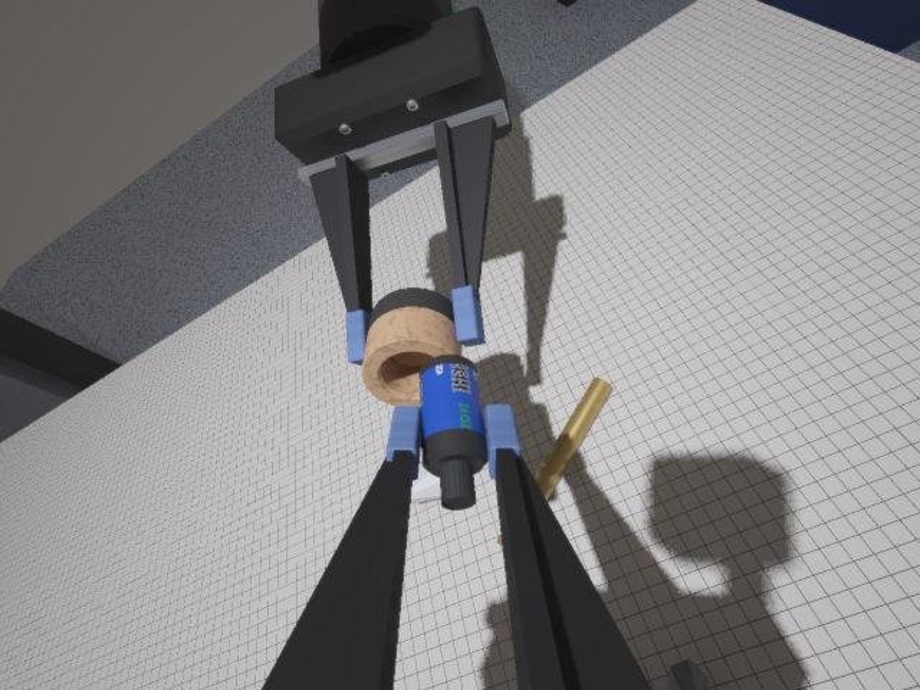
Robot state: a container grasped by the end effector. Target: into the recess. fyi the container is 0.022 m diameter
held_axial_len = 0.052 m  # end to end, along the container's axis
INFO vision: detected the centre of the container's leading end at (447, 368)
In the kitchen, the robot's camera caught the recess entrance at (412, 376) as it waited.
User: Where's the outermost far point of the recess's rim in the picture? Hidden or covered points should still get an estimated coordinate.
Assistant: (413, 397)
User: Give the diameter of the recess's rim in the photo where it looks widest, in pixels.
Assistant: 63 px
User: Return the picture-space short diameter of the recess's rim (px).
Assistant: 43 px
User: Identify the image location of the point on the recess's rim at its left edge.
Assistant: (381, 376)
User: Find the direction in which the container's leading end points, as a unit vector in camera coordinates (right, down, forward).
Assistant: [-0.08, -0.76, 0.64]
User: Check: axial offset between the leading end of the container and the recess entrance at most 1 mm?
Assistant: no
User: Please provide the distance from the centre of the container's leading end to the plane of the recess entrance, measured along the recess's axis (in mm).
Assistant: 5.3 mm
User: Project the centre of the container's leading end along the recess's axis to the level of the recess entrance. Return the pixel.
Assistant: (447, 359)
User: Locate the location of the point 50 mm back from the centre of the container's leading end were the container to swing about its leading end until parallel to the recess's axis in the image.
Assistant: (450, 487)
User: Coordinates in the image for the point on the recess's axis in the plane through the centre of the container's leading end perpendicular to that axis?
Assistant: (412, 386)
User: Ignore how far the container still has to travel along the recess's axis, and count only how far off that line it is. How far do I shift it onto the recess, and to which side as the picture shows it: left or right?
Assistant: 13.7 mm to the left
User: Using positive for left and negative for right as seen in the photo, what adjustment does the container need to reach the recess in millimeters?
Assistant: +13.7 mm
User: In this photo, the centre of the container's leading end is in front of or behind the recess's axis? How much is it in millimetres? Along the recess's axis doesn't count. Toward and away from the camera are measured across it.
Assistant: in front, 10.4 mm
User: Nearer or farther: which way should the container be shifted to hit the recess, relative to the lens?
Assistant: Farther
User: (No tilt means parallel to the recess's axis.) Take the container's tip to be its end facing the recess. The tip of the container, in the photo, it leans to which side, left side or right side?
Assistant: left
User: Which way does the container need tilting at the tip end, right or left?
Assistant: Right
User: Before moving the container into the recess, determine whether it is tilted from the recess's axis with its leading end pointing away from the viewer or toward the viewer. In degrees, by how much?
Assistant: toward, 7 deg
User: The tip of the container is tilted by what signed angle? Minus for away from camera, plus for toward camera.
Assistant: +7°
